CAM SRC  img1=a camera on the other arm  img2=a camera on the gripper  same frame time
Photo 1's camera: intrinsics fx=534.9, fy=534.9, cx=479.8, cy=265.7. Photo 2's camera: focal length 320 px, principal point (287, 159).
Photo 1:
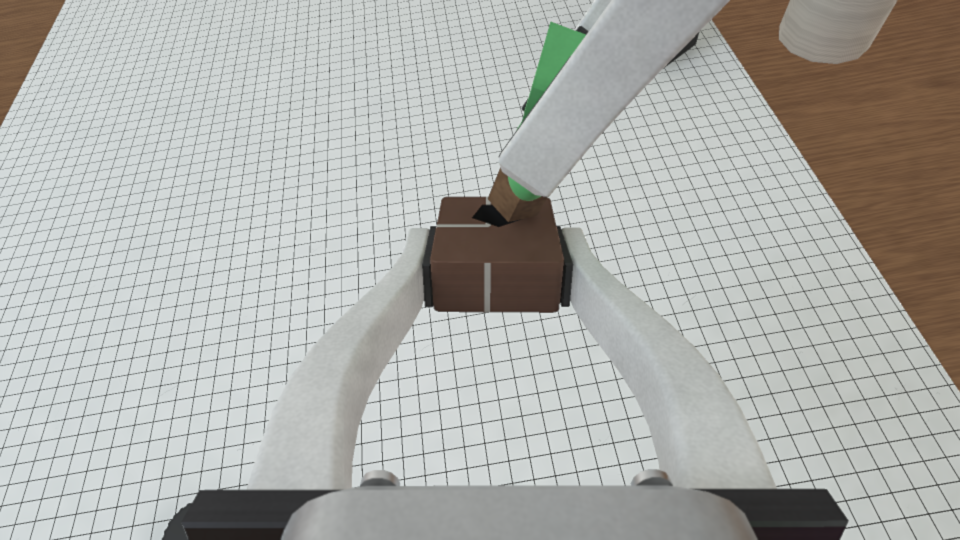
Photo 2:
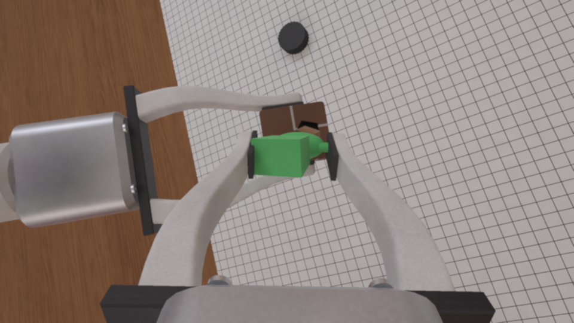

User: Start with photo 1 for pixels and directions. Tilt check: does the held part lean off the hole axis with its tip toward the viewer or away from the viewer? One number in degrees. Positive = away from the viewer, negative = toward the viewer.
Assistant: 26

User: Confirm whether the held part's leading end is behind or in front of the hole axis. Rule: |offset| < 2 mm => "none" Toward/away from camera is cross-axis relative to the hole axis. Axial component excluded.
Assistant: none

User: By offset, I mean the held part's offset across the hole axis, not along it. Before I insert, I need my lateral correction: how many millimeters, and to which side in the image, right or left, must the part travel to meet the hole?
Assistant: 4 mm, left

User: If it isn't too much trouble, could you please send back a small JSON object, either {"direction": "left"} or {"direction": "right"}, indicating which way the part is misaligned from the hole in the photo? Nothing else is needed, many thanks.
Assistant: {"direction": "right"}

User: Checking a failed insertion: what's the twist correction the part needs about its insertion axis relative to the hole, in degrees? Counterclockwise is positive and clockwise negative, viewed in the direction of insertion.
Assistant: 9°

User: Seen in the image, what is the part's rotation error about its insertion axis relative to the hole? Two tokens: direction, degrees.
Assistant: clockwise 9

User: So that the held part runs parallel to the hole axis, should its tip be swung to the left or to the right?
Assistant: Right

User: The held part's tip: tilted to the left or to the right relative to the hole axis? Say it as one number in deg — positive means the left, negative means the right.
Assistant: 15
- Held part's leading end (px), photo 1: (513, 202)
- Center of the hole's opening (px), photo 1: (498, 214)
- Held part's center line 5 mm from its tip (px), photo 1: (518, 191)
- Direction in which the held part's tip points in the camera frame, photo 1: [-0.24, 0.50, 0.83]
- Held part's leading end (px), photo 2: (310, 138)
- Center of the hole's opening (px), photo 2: (307, 132)
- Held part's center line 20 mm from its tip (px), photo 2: (298, 145)
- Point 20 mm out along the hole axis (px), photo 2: (311, 126)
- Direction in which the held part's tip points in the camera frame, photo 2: [0.38, -0.23, 0.90]
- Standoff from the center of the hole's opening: 4 mm
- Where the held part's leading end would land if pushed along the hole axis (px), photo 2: (309, 139)
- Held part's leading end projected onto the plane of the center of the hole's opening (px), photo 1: (513, 213)

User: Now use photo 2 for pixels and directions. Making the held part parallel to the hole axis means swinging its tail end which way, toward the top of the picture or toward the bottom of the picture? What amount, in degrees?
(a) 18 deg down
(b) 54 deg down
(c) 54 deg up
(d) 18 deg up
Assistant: d

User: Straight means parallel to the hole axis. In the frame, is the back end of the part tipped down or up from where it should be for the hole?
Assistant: down

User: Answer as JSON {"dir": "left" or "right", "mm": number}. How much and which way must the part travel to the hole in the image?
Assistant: {"dir": "left", "mm": 1}

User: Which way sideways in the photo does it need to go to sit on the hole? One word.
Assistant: left
